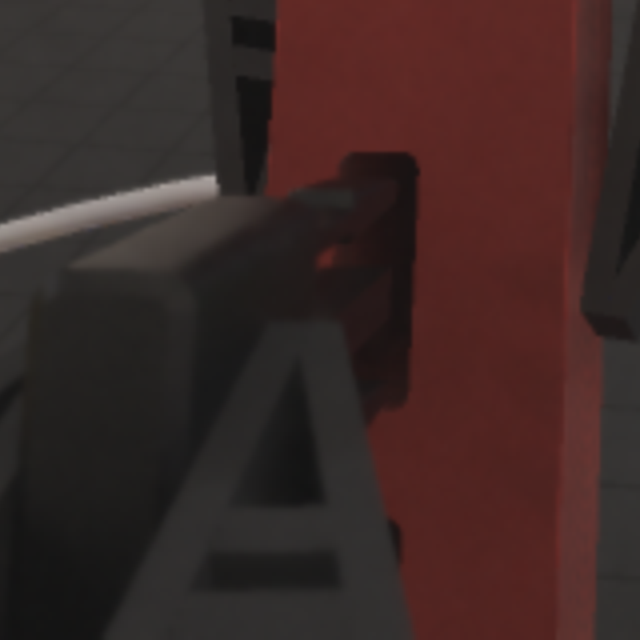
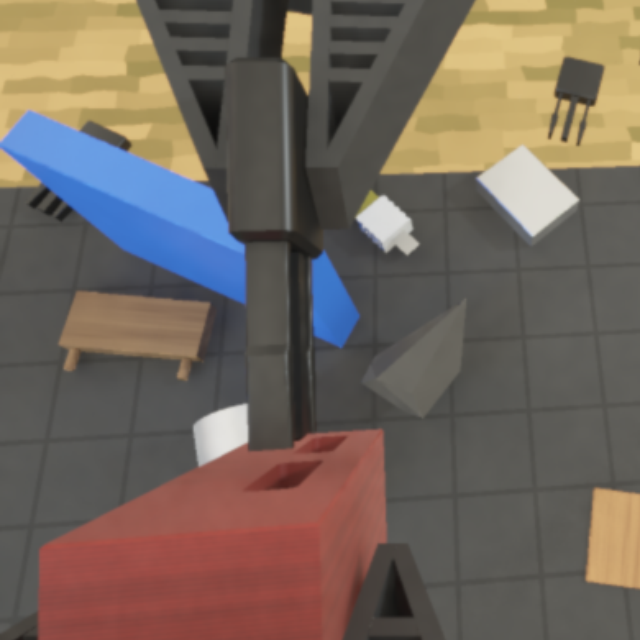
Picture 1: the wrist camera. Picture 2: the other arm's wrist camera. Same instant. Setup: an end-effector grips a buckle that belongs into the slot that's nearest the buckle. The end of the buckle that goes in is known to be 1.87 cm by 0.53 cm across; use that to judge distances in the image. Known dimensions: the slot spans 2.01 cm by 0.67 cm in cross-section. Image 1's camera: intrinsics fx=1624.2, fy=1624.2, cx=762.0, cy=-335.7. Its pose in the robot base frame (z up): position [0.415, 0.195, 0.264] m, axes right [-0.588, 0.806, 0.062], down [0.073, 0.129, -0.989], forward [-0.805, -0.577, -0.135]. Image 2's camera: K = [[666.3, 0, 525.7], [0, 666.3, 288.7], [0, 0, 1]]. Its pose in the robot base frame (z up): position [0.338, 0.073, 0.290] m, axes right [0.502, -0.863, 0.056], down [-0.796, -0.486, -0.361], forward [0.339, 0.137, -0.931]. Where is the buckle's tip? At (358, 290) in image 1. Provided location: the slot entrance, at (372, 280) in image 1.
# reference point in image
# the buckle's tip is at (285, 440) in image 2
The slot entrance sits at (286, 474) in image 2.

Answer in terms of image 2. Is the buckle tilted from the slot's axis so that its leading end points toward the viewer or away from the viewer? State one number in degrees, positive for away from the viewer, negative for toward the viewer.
0
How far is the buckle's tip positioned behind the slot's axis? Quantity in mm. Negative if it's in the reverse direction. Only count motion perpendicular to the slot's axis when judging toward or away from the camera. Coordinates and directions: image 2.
-0.2
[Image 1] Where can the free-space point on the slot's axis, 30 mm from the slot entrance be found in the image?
(250, 385)
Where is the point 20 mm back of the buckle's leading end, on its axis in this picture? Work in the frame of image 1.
(278, 358)
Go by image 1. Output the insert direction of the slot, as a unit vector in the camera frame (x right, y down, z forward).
[0.02, 0.16, 0.99]
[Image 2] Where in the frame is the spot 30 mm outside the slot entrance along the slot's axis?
(282, 255)
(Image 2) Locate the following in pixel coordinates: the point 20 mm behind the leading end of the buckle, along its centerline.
(282, 293)
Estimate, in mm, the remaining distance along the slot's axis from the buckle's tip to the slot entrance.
4.6 mm
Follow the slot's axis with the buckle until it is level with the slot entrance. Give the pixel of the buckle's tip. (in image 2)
(286, 474)
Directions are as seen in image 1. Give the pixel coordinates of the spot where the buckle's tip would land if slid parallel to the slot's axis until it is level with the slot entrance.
(373, 277)
